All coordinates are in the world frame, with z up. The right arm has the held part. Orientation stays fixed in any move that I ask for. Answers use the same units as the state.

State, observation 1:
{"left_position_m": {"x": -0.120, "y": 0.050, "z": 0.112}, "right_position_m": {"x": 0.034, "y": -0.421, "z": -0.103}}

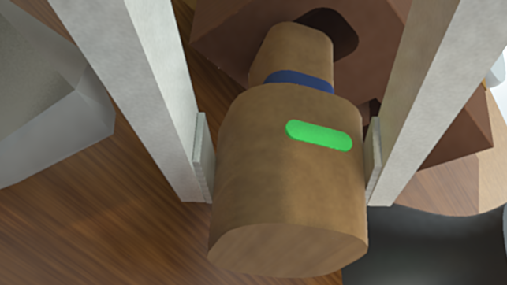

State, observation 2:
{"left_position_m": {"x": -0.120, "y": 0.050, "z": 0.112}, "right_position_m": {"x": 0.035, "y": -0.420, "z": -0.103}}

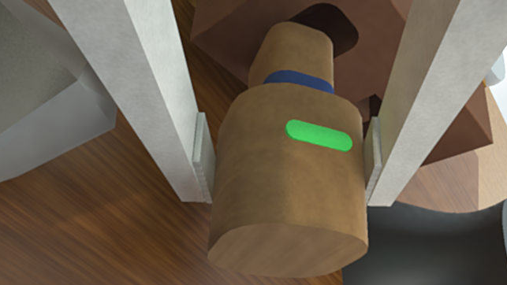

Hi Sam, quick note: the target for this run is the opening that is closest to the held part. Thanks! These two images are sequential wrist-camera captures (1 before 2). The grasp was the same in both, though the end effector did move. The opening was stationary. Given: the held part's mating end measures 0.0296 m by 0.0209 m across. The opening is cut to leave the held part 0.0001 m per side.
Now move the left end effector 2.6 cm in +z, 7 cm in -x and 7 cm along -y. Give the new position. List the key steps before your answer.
Now at {"x": -0.120, "y": 0.050, "z": 0.112}
Move by {"x": -0.070, "y": -0.070, "z": 0.026}
x: -0.120 - 0.070 = -0.190
y: 0.050 - 0.070 = -0.020
z: 0.112 + 0.026 = 0.138
Final answer: {"x": -0.190, "y": -0.020, "z": 0.138}
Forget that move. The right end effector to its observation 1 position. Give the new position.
{"x": 0.034, "y": -0.421, "z": -0.103}
